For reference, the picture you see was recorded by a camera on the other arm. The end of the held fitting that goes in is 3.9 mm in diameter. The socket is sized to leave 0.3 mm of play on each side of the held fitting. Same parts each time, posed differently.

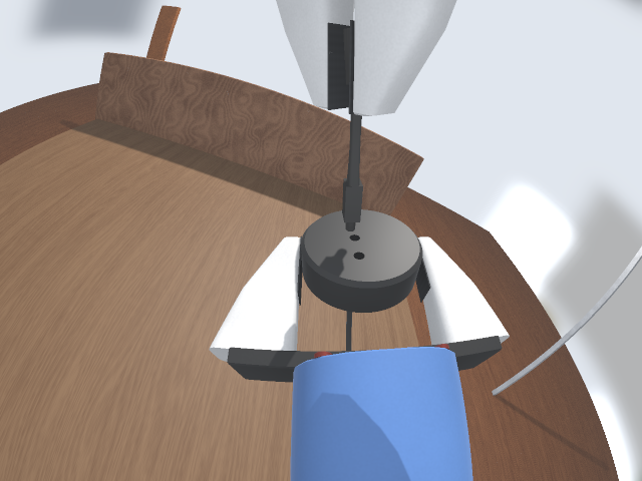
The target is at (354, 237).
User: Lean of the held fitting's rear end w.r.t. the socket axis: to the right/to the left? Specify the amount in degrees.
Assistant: 0°
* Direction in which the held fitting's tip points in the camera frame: [0.01, 0.79, 0.61]

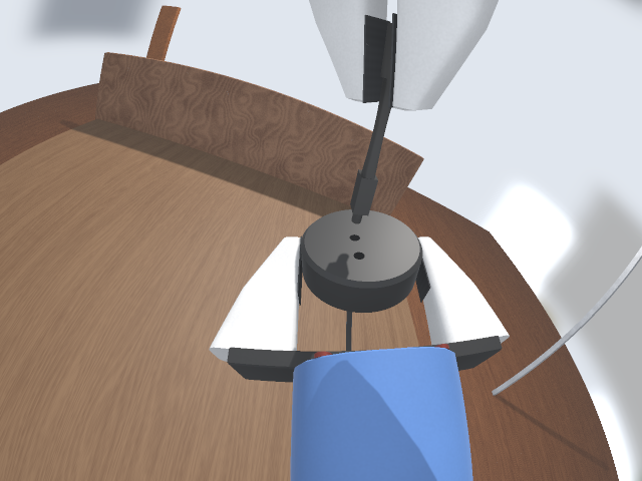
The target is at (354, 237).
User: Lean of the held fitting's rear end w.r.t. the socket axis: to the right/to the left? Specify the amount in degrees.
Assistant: Right, 9°
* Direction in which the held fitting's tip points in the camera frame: [-0.14, 0.77, 0.62]

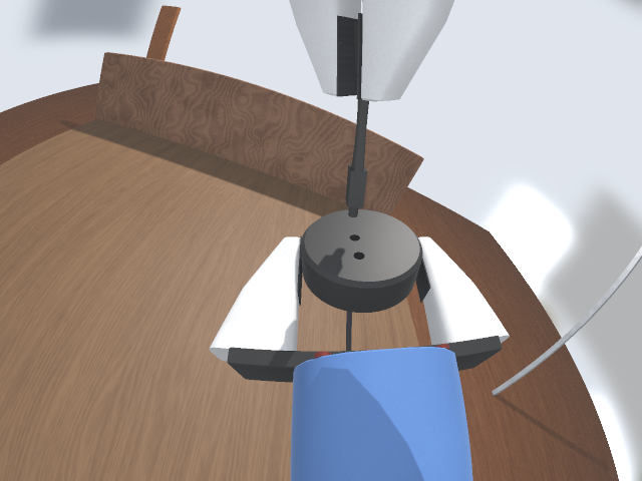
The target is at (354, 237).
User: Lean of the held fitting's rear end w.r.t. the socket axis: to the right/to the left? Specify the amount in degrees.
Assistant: Right, 2°
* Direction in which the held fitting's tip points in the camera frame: [-0.03, 0.82, 0.58]

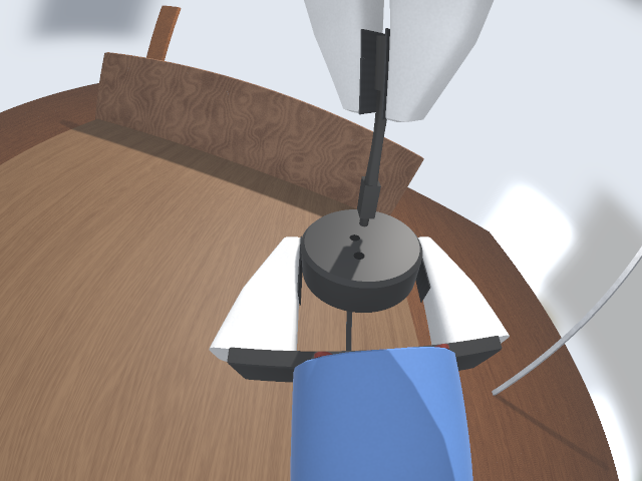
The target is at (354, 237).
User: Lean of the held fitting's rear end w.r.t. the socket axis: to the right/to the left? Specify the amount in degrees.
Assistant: Right, 4°
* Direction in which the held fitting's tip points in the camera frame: [-0.05, 0.75, 0.66]

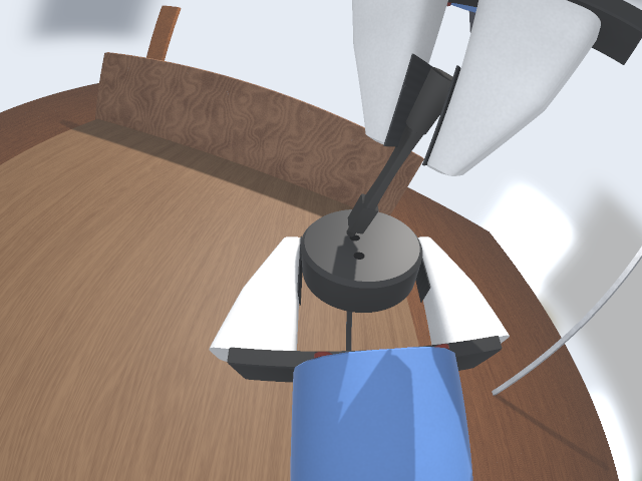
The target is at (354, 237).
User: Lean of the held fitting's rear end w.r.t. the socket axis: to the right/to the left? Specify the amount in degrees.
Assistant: Right, 18°
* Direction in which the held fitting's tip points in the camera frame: [-0.27, 0.53, 0.80]

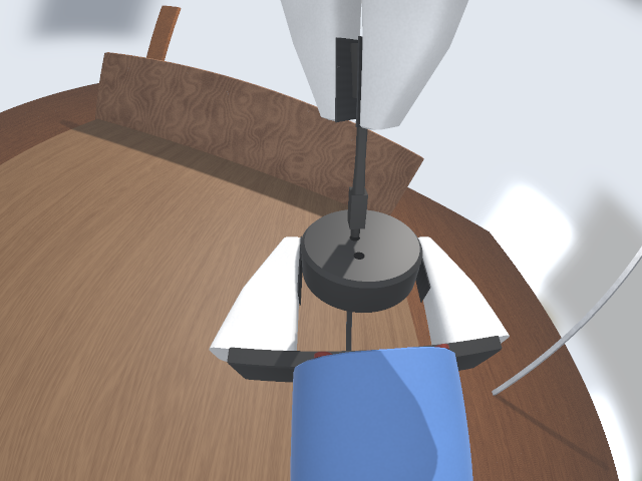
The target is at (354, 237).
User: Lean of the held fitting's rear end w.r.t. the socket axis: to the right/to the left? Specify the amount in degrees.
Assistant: 0°
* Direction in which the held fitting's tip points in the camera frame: [0.01, 0.79, 0.61]

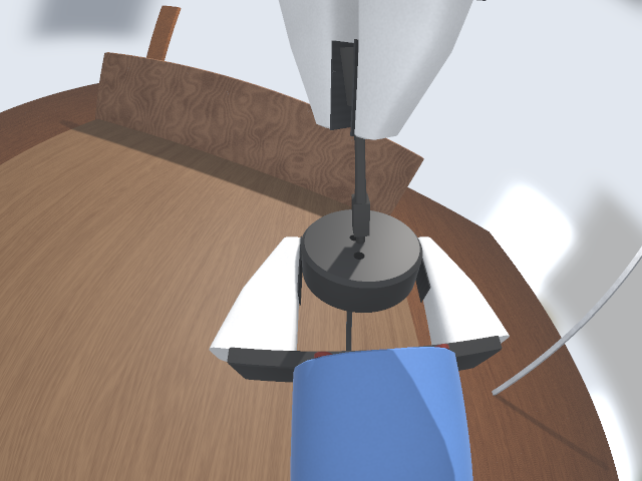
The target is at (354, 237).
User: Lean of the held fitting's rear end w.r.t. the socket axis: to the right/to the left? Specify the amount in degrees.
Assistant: Left, 4°
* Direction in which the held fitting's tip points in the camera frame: [0.09, 0.75, 0.65]

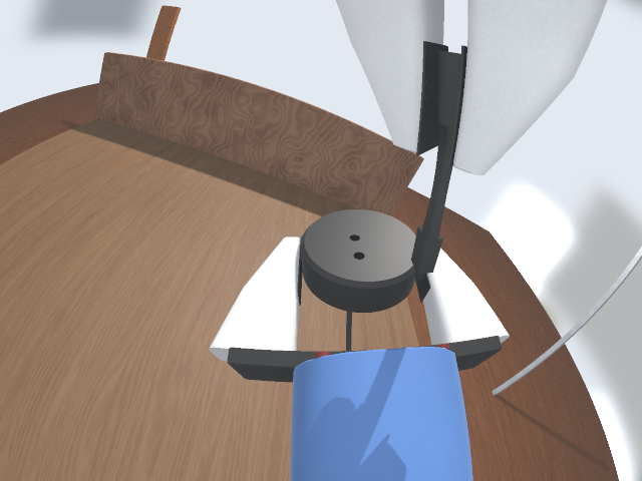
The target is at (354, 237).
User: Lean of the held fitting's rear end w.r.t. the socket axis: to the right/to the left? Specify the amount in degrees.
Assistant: Left, 2°
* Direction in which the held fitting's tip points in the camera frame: [0.06, 0.76, 0.64]
